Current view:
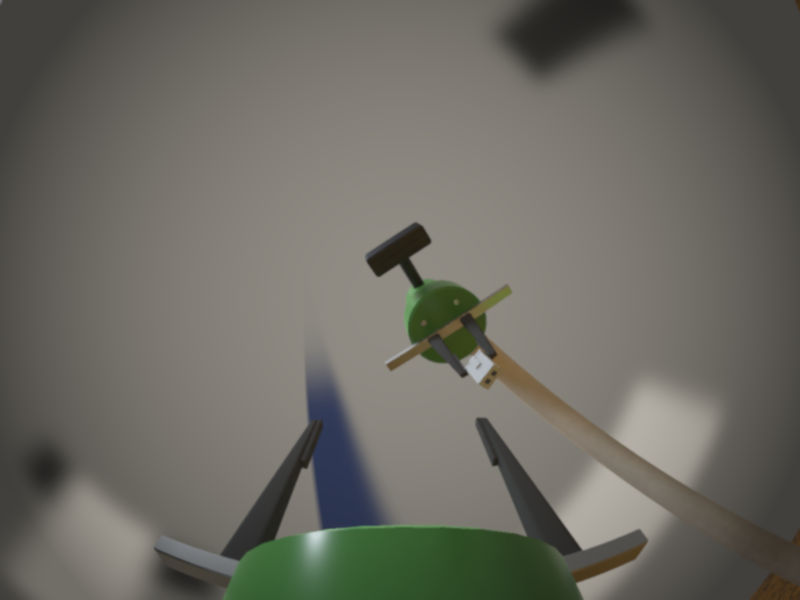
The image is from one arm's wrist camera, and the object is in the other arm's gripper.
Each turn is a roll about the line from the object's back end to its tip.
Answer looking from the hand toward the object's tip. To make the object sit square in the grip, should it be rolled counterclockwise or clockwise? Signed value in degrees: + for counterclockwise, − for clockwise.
+20.6
